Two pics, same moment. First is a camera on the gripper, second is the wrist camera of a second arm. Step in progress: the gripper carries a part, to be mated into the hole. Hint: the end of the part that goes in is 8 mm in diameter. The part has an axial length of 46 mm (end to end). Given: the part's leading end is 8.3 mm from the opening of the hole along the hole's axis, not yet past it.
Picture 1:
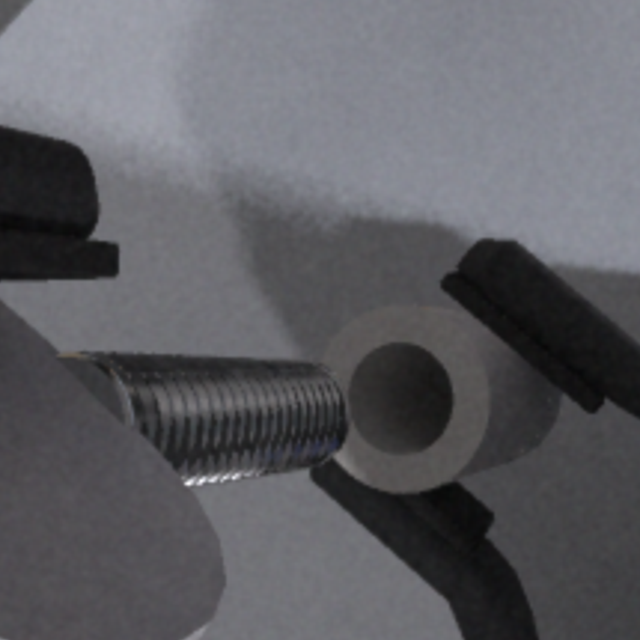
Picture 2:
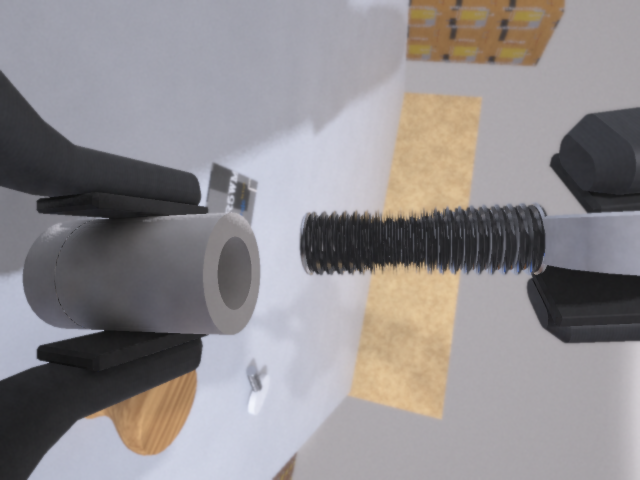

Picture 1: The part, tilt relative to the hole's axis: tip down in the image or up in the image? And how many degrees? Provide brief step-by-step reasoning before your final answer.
Tip at [304, 414]
20 mm back along its center line: [135, 424]
If it were straight, that would be at [141, 433]
The difference has a component of 10.0 px up in the image
At about 18.19 px/mm, that's 10.0 / 18.19 = 0.5 mm
Its back end leans asin(0.5 / 20) = 1° that way, so its tip points down in the image
Answer: 1° down

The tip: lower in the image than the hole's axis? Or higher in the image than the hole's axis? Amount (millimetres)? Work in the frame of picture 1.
0.4 mm lower

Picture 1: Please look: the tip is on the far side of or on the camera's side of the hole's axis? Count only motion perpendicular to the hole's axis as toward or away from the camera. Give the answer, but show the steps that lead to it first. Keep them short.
Picture 1: tip at [304, 414], hole at [399, 398]
Picture 2: tip at [307, 243], hole at [236, 272]
Let g be the gap along the axis, d the offset away from picture 1's camera, and s the offset downward in picture 1
s ≈ 0.4 mm
In picture 1 it looks 7.0 mm out along the axis: 0.37 g + 0.93 d - 0.01 s = 7.0
In picture 2 it looks 8.5 mm out along the axis: 0.89 g + 0.28 d - 0.36 s = 8.5
Solving: g = 8.4 mm, d = 4.2 mm
Answer: far side

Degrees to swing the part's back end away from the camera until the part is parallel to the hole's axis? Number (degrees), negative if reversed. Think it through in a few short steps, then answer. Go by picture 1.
Tip at [304, 414]
20 mm back along its center line: [135, 424]
If it were straight, that would be at [141, 433]
The difference has a component of 6.0 px away from the camera
At about 15.46 px/mm, that's 6.0 / 15.46 = 0.4 mm
Its back end leans asin(0.4 / 20) = 1° that way, so its tip points towards the camera
Answer: -1

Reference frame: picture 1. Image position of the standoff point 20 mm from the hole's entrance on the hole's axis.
[279, 411]

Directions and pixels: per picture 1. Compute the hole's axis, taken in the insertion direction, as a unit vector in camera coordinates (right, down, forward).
[0.34, 0.03, 0.94]

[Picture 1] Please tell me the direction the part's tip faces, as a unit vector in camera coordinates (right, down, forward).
[0.36, 0.05, 0.93]

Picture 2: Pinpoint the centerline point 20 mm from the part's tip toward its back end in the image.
[481, 239]

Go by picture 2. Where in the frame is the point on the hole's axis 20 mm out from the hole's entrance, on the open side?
[405, 271]

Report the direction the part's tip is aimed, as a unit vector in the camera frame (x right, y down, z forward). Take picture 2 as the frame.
[-0.98, 0.02, 0.21]

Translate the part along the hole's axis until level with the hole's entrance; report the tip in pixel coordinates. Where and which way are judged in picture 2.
[244, 245]

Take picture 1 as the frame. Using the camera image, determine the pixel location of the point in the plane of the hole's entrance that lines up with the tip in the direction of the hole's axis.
[351, 408]
